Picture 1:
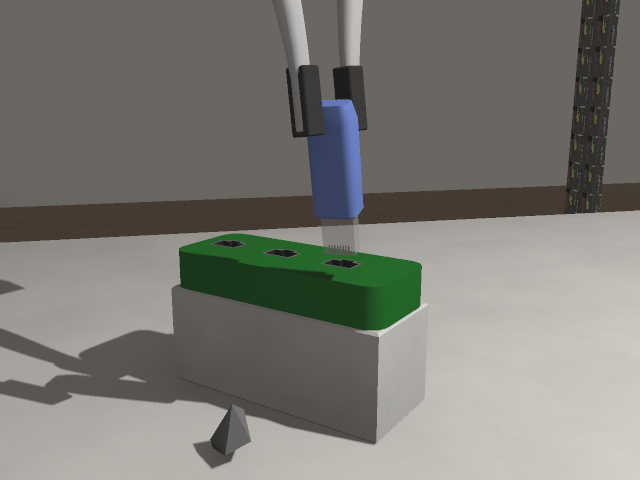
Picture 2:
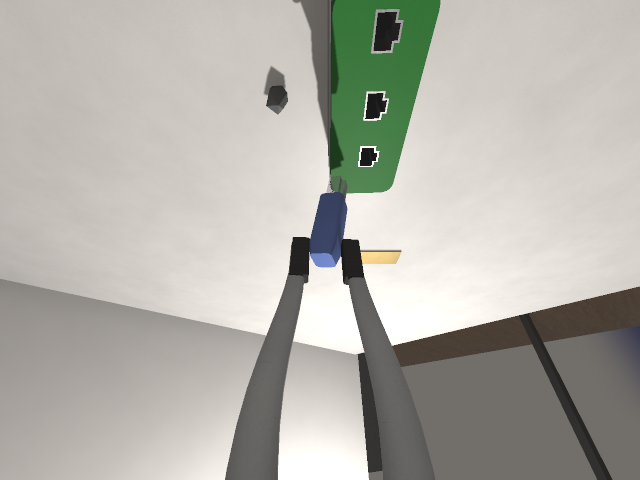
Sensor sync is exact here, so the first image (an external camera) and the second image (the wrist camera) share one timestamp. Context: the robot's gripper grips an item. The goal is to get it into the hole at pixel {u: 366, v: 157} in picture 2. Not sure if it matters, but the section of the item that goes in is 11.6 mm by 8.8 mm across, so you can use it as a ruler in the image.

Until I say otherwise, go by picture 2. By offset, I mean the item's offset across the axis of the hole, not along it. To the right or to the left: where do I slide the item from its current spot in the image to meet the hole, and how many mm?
To the right, 18.6 mm
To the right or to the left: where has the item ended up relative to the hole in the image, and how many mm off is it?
To the left, 18.6 mm
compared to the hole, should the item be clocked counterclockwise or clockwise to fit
clockwise
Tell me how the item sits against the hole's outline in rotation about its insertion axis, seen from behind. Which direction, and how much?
Counterclockwise, 15 degrees
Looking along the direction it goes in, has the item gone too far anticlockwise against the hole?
Yes
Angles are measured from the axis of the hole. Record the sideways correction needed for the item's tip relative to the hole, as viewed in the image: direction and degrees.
Left, 10°
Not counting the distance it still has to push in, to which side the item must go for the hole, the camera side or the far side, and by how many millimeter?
To the camera side, 7.6 mm.
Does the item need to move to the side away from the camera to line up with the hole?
No
